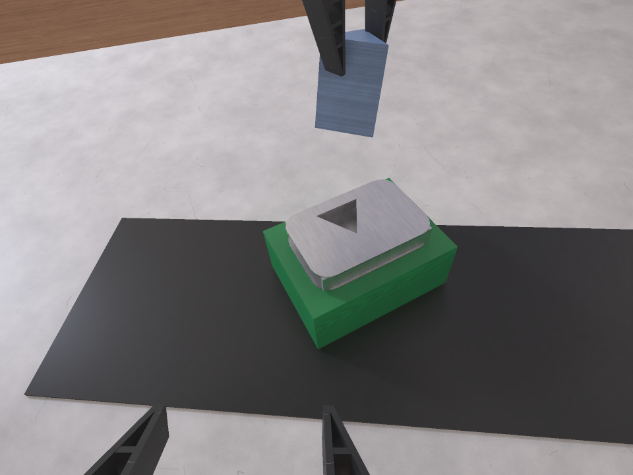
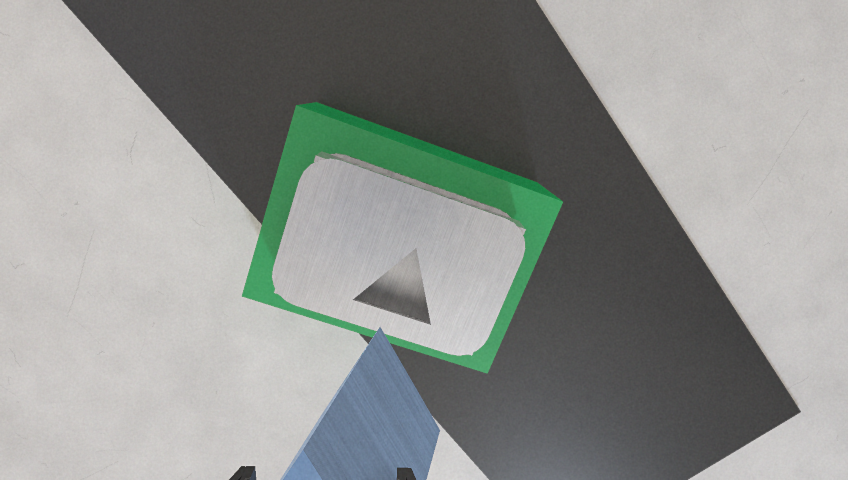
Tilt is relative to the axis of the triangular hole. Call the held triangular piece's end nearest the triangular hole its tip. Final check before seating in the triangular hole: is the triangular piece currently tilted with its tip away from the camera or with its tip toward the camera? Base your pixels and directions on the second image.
It is tilted with its tip 3° toward the camera.
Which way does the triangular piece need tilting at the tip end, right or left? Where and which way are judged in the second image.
Left
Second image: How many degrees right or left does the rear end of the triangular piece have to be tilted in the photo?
13° right.
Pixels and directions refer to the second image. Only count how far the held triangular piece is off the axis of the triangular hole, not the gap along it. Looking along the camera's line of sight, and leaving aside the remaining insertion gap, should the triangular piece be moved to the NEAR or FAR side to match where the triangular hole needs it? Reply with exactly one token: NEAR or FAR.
FAR
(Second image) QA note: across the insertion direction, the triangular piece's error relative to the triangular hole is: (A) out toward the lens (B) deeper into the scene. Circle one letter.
A
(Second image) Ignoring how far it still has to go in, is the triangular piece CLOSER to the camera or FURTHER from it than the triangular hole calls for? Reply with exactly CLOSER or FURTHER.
CLOSER
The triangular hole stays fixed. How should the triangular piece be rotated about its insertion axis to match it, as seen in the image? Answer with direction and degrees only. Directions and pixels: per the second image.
clockwise 18 degrees
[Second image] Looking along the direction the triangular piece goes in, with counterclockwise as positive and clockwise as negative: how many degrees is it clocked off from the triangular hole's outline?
18°
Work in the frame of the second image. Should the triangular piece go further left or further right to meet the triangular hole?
right
